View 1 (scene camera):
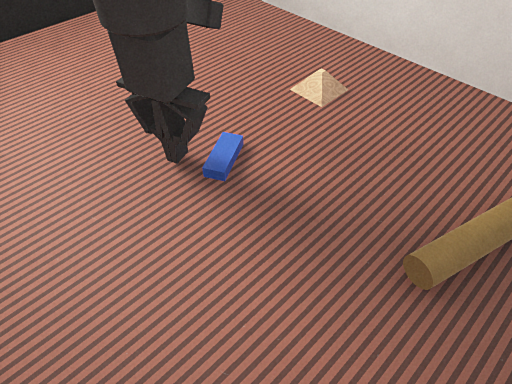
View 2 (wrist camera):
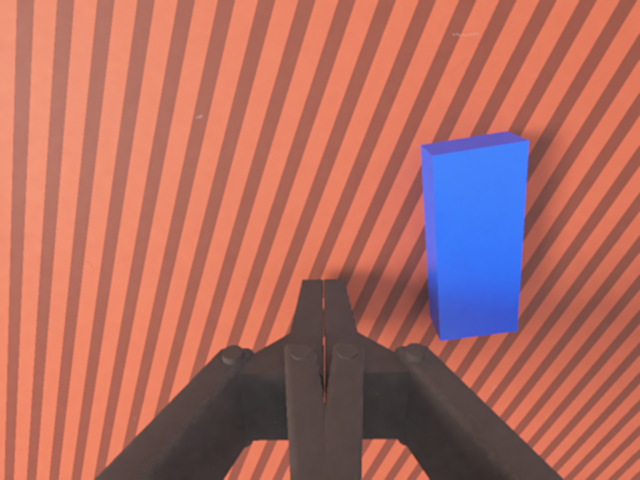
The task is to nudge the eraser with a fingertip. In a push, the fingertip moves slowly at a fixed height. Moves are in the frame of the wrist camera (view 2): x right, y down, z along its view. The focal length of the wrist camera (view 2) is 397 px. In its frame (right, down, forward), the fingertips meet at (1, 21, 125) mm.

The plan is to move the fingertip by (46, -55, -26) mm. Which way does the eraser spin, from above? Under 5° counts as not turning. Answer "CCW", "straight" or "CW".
CW

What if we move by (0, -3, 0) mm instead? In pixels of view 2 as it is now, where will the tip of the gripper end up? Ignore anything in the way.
(323, 299)

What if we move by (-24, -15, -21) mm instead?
(231, 265)

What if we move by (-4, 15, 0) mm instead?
(312, 355)
